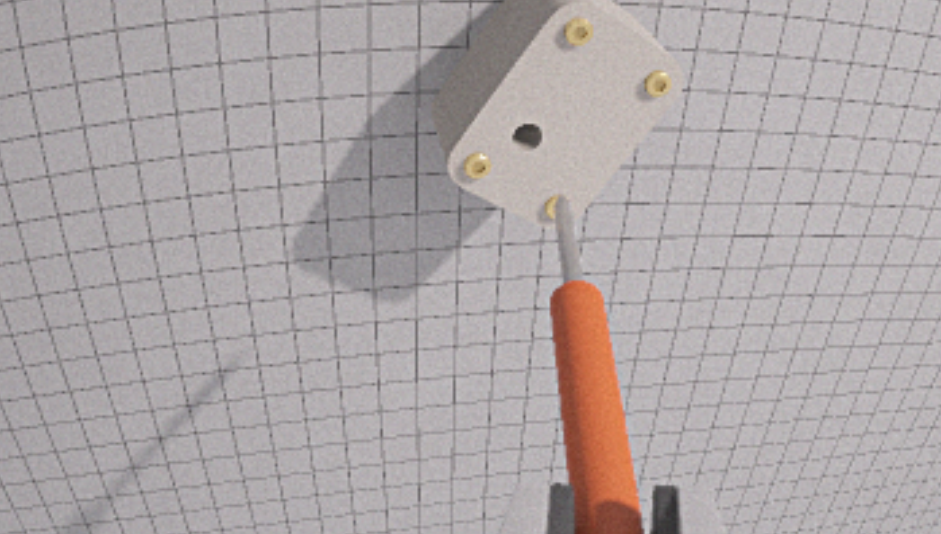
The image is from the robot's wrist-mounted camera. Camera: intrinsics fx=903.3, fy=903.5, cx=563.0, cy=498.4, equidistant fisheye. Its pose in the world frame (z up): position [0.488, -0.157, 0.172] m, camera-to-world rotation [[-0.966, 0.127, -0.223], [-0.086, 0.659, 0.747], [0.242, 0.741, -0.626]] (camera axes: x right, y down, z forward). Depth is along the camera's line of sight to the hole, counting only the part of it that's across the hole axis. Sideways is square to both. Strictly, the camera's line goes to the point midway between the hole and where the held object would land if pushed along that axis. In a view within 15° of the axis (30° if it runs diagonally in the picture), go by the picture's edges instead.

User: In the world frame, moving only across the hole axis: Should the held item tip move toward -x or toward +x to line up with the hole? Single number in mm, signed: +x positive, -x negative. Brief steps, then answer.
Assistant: Move to the right ≈ -0.7 mm, along [-0.89, -0.45, 0.00]
Move further from the camera ≈ -0.2 mm, along [-0.45, 0.89, 0.00]
x: -0.7 × -0.89 + -0.2 × -0.45 = 0.7 mm
Answer: 0.7
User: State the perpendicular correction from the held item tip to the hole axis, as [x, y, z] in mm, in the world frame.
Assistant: [0.8, 0.1, 0.0]
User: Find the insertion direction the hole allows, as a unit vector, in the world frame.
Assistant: [0.00, 0.00, -1.00]
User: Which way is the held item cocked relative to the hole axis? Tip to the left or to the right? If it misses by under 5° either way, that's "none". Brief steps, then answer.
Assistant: Tip at (560, 194)
50 mm back along its center line: (590, 402)
If it were straight, that would be at (658, 398)
The difference has a component of 63.1 px to the left
At about 8.22 px/mm, that's 63.1 / 8.22 = 7.7 mm
Its rear end leans asin(7.7 / 50) = 9° that way, so its tip points to the right
Answer: right
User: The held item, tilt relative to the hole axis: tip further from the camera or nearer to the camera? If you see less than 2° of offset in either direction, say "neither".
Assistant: further
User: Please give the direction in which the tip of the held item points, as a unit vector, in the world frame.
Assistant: [-0.17, -0.01, -0.99]
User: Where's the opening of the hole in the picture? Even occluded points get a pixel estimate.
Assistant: (527, 137)
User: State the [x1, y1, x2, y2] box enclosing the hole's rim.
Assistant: [512, 123, 542, 150]
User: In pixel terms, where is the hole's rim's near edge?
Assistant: (521, 125)
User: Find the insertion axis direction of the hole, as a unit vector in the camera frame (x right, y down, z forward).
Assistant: [-0.24, -0.74, 0.63]
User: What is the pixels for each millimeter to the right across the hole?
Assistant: 5.5
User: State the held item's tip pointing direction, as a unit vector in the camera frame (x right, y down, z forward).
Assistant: [-0.07, -0.76, 0.65]
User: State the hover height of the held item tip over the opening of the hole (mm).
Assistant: 21.9
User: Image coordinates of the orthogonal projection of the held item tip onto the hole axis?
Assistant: (556, 195)
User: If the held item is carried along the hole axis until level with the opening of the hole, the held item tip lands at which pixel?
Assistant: (531, 136)
